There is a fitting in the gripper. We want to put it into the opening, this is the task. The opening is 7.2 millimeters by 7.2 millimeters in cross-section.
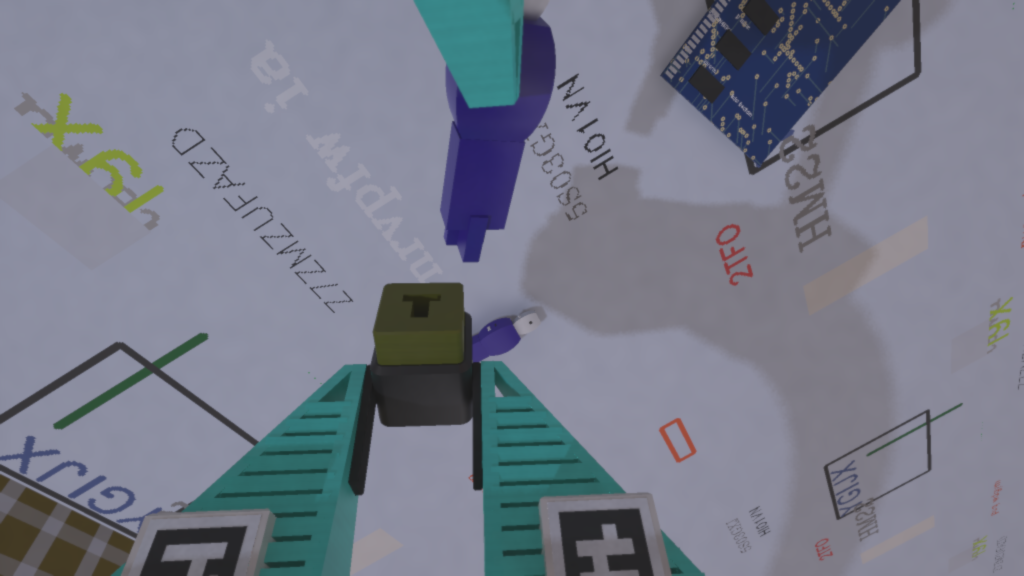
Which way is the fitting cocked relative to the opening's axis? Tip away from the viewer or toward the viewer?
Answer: Away
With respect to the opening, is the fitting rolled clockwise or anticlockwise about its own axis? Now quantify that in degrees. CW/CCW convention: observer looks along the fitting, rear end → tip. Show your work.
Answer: Across its tip, its midline runs from x=447, y=250 to x=485, y=249
Matched to the opening, that would run from x=446, y=247 to x=485, y=252
So it's rolled about 14° anticlockwise
=> Anticlockwise, 14°
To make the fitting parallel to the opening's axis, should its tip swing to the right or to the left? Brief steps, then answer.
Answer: Tip at x=466, y=250
20 mm back along its center line: x=485, y=146
If it were straight, that would be at x=463, y=137
The difference has a component of 20.9 px to the right
At about 6.61 px/mm, that's 20.9 / 6.61 = 3.2 mm
Its rear end leans asin(3.2 / 20) = 9° that way, so its tip points to the left
=> Right
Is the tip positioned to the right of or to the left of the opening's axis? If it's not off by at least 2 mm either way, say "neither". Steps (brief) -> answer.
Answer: Tip at x=466, y=250, opening at x=420, y=305
Gap along the axis ≈ 11.7 mm
Pushed straight in, it lands at x=467, y=303
Its miss has a component of 47.1 px to the right
Scale that way ≈ 5.36 px/mm
Offset = 47.1 / 5.36 = 8.8 mm
=> Right
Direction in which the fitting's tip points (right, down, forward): [-0.21, 0.72, 0.66]
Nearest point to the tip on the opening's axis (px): x=415, y=251
